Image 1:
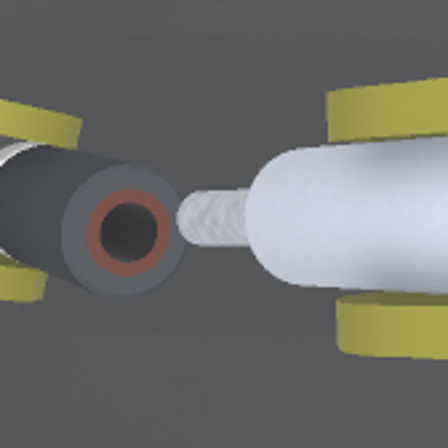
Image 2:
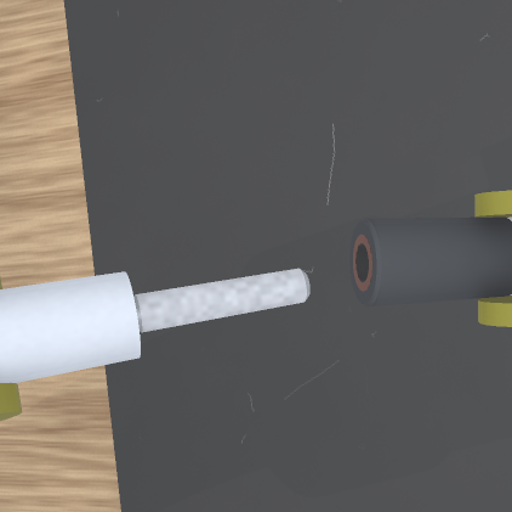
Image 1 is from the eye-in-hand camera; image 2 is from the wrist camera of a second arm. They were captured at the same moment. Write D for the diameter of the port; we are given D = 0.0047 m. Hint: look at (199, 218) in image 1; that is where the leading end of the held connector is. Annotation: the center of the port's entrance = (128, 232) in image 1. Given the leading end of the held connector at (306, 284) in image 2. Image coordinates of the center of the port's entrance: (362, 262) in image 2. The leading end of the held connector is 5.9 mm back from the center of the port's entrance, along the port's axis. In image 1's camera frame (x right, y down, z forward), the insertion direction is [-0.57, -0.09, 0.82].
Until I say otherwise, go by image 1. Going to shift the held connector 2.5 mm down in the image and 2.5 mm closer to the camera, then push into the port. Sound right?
No. Swing the held connector's rear end 6° down in the image and 3° farther from the camera, pivoting on its leading end. Then make that move, and push it straight in.
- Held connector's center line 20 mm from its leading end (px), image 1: (321, 216)
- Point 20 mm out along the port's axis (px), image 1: (241, 268)
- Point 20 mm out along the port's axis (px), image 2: (173, 271)
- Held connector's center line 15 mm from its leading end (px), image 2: (164, 309)
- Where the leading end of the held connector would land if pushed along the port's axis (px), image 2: (355, 281)
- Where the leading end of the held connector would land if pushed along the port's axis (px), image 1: (168, 209)
